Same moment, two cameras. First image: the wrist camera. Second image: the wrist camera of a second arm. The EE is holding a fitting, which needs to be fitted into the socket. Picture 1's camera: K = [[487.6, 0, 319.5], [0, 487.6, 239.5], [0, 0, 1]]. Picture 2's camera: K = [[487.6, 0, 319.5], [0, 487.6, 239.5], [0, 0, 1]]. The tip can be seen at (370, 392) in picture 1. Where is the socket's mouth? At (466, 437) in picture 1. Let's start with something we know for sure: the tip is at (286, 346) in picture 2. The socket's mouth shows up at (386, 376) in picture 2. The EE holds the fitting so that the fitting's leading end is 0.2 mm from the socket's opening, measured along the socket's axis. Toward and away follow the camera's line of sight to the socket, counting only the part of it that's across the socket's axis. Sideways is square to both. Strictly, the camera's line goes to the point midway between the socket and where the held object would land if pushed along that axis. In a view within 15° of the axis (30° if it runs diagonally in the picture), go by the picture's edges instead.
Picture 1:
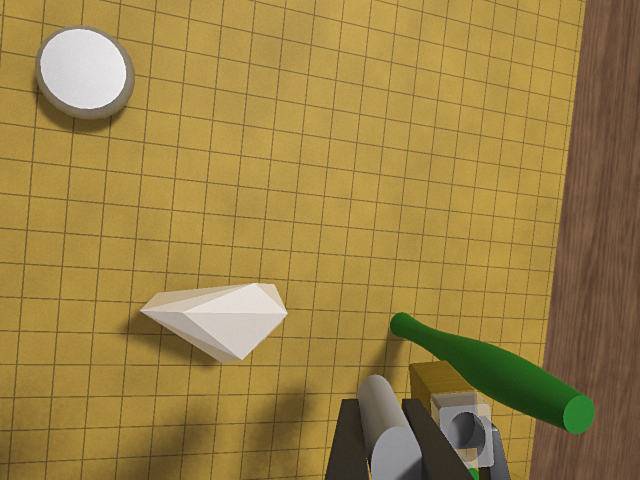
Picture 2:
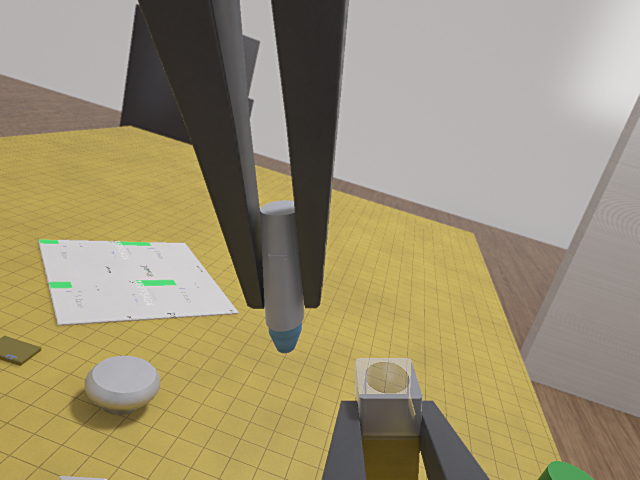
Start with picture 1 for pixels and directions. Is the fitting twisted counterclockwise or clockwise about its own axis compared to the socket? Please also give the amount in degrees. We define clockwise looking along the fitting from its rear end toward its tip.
Clockwise, 4°

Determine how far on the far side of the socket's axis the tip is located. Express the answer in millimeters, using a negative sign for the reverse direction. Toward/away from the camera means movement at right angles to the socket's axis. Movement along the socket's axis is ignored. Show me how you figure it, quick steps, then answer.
Picture 1: tip at (370, 392), socket at (466, 437)
Picture 2: tip at (286, 346), socket at (386, 376)
Let g be the gap along the axis, d the offset away from picture 1's camera, and s the offset to the right in picture 1
s ≈ -17.9 mm
In picture 1 it looks -23.4 mm out along the axis: 0.49 g + 0.86 d + 0.1 s = -23.4
In picture 2 it looks 6.4 mm out along the axis: 0.85 g - 0.44 d + 0.27 s = 6.4
Solving: g = 0.2 mm, d = -25.2 mm
Final answer: -25.2

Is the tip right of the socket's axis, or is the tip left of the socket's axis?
Left
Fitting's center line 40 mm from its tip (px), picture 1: (396, 466)
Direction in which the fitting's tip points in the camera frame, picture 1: [-0.03, -0.06, 1.00]
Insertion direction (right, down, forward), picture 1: [-0.02, -0.04, 1.00]
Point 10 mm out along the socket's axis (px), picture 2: (387, 340)
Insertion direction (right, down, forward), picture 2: [0.02, 0.96, 0.27]
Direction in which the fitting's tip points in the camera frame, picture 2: [0.01, 0.96, 0.29]
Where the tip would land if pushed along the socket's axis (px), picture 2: (286, 347)
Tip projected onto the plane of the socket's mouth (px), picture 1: (370, 392)
